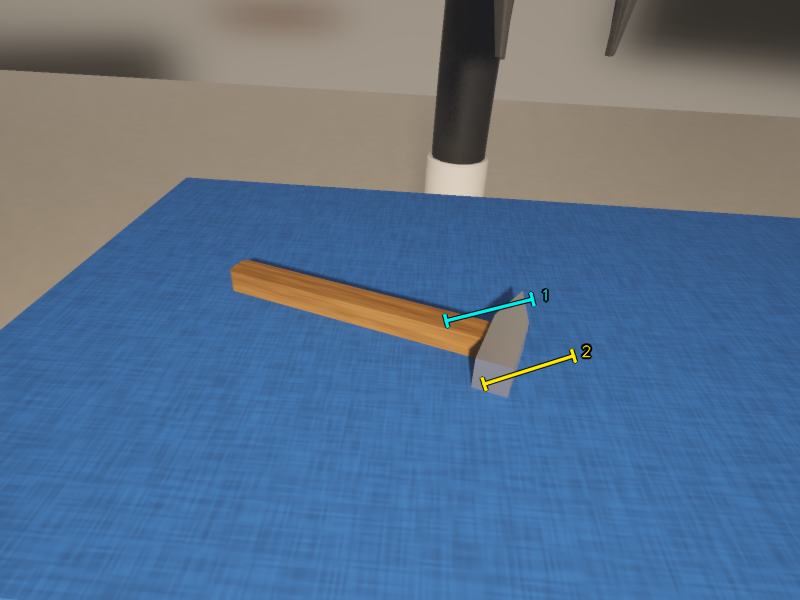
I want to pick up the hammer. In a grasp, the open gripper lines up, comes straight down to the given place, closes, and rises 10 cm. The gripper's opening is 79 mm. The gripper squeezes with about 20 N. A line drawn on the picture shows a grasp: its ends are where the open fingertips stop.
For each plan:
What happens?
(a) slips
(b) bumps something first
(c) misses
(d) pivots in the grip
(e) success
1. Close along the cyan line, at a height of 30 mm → c
